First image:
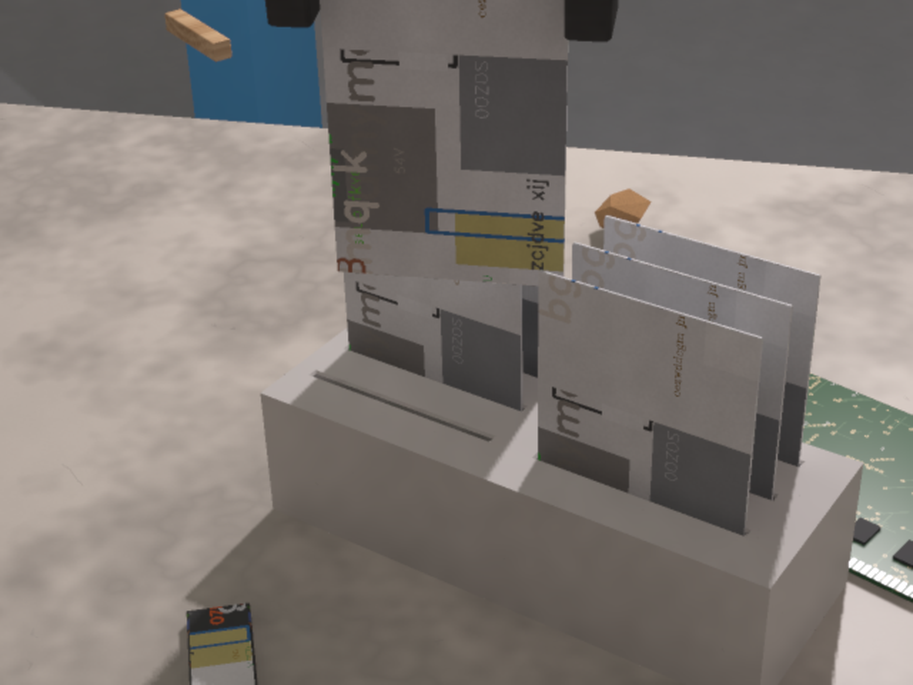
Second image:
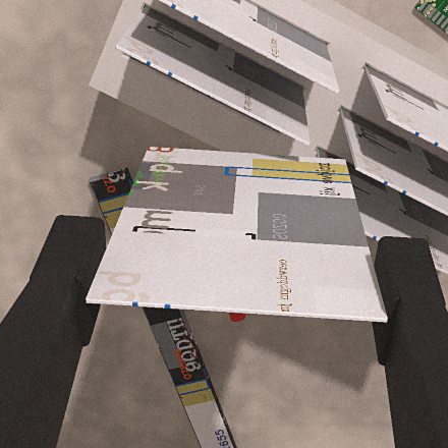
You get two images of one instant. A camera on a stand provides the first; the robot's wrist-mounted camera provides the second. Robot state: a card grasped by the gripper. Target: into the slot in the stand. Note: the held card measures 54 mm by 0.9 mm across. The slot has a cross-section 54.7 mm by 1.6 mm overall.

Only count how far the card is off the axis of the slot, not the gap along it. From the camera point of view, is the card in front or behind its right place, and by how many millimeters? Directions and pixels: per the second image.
Behind, 3.0 mm

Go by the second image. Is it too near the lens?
No

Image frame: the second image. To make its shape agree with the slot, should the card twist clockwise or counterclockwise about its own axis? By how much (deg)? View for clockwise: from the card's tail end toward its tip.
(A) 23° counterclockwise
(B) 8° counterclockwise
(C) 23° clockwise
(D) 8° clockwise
C

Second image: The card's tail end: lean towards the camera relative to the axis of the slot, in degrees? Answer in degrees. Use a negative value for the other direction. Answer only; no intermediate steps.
1
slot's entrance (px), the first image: (399,404)
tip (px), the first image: (449,279)
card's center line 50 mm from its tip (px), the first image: (444,80)
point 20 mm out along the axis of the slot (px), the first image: (395,338)
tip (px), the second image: (246,154)
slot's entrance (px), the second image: (204,92)
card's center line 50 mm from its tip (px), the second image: (242,228)
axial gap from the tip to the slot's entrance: 40.6 mm
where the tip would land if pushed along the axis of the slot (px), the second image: (249,110)
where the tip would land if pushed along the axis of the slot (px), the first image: (453,420)

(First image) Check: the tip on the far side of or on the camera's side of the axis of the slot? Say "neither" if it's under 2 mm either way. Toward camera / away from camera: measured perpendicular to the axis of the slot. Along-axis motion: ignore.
camera's side

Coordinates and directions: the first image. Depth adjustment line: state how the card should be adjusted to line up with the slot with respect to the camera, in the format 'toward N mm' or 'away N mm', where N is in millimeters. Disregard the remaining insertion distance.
away 7.8 mm
